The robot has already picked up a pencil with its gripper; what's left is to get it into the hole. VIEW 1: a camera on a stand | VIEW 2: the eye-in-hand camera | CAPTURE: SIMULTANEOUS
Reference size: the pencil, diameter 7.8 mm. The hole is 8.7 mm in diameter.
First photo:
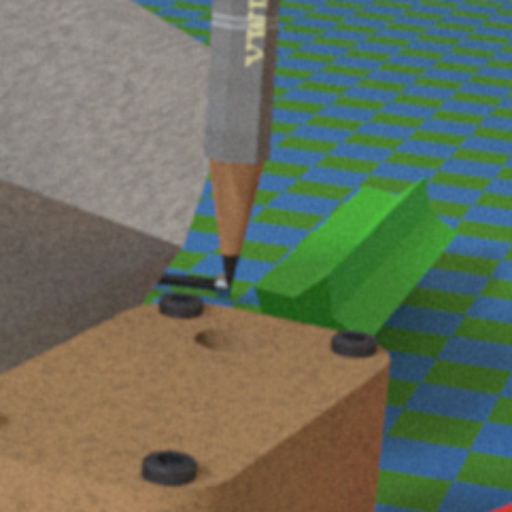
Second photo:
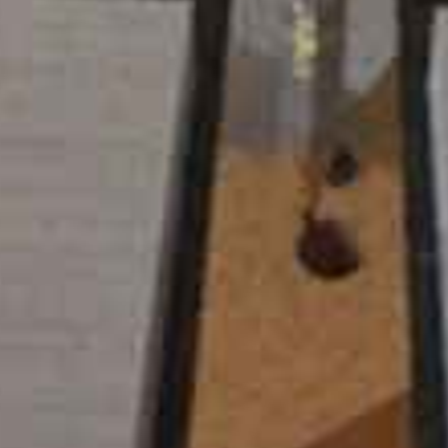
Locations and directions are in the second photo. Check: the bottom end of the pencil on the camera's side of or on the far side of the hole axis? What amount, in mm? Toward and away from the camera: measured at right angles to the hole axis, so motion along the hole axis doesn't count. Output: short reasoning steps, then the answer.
The second photo: bottom at (307, 226), hole at (331, 247)
The first photo: bottom at (228, 284), hole at (229, 340)
Let g be the gap along the axis, d the offset away from the second photo's camera, and s the offset to the right in the second photo
s ≈ -2.9 mm
In the second photo it looks 2.3 mm out along the axis: 0.58 g + 0.82 d + 0.01 s = 2.3
In the first photo it looks 6.5 mm out along the axis: 0.95 g + 0.26 d + 0.19 s = 6.5
Solving: g = 8.2 mm, d = -3.0 mm
Answer: camera's side, 3.0 mm

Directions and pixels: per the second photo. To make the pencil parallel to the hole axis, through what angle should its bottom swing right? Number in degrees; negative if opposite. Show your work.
Bottom at (307, 226)
20 mm back along its center line: (311, 99)
If it were straight, that would be at (306, 110)
The difference has a component of 4.6 px right
At about 9.2 px/mm, that's 4.6 / 9.2 = 0.5 mm
Its rear end leans asin(0.5 / 20) = 1° that way, so its bottom points left
Answer: +1

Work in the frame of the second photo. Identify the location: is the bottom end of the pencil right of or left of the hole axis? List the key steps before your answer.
Bottom at (307, 226), hole at (331, 247)
Gap along the axis ≈ 8.2 mm
Pushed straight in, it lands at (307, 269)
Its miss has a component of 24.0 px left
Scale that way ≈ 8.39 px/mm
Offset = 24.0 / 8.39 = 2.9 mm
Answer: left

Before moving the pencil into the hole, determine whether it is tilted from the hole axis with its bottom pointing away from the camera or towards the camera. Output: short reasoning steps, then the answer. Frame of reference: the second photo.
If it were straight, the pencil would be seen about 36° from end-on
It's seen about 40° from end-on
Its rear end leans 40 - 36 = 4° away from the camera, so its bottom points towards the camera
Answer: towards
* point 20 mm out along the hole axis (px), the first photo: (243, 180)
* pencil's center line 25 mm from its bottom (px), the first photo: (241, 76)
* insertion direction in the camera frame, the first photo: [-0.10, 0.98, 0.15]
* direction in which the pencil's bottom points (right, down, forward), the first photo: [-0.07, 0.99, 0.08]
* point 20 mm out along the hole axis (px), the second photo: (332, 138)
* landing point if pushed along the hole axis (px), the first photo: (223, 350)
